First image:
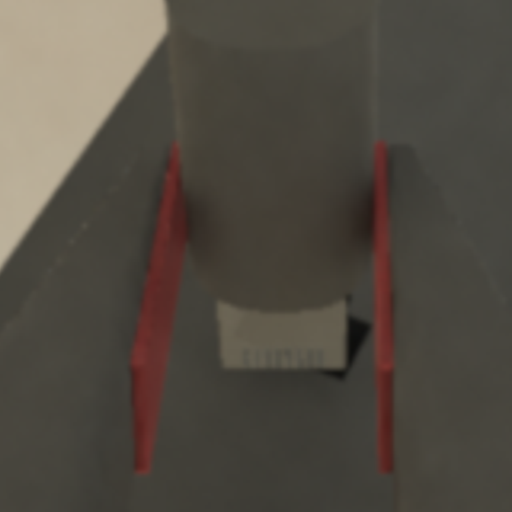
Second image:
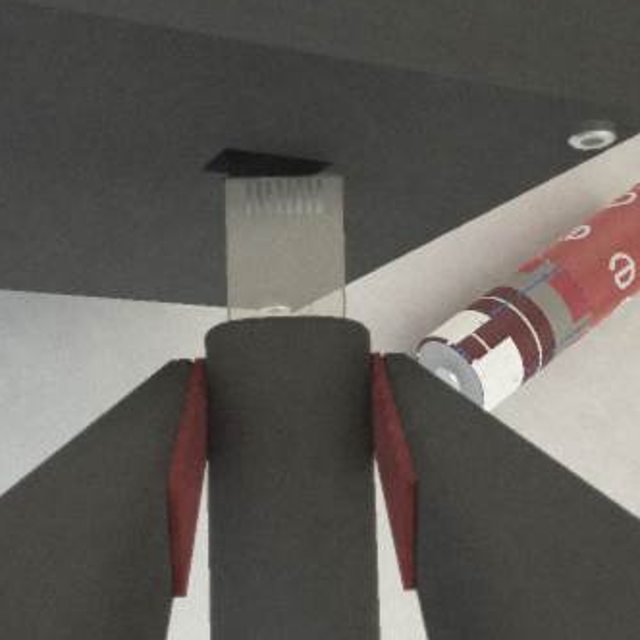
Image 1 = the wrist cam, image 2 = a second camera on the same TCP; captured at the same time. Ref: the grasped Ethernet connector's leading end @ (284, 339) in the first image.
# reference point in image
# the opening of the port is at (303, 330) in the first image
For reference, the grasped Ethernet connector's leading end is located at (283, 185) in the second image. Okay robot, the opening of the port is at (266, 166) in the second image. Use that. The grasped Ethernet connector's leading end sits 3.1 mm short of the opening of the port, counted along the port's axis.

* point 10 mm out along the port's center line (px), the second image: (269, 259)
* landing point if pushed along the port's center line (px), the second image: (282, 156)
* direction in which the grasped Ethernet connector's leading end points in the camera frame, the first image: [0.00, 0.68, 0.74]
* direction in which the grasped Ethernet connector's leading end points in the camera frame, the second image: [-0.03, -0.99, 0.12]

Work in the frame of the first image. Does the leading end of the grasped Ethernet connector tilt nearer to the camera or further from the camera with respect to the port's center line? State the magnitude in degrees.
0.4° nearer
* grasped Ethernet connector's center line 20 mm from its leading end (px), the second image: (288, 379)
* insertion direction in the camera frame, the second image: [-0.03, -0.99, 0.13]
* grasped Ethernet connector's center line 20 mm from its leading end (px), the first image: (279, 217)

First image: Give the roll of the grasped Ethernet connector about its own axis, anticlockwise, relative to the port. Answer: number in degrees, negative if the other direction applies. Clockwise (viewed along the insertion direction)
25.1

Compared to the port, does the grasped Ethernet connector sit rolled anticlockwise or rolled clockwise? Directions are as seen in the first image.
anticlockwise
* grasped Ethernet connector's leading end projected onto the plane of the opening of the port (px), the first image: (285, 356)
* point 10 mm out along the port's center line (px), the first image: (301, 273)

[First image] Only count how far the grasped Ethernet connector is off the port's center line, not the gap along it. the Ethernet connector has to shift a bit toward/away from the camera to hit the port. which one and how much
away, 3 mm

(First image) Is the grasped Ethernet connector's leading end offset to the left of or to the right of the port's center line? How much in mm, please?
2 mm left

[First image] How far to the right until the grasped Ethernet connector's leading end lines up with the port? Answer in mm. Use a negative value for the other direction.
2
